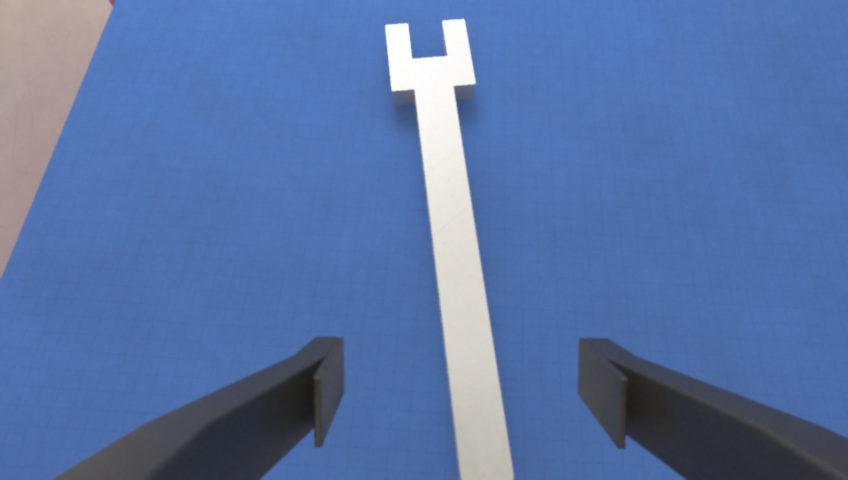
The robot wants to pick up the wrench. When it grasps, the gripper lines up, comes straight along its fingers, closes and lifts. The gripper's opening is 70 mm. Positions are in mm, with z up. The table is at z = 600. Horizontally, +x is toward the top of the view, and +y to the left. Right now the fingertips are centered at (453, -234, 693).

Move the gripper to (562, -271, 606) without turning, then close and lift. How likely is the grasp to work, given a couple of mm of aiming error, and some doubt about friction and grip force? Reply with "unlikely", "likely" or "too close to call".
unlikely
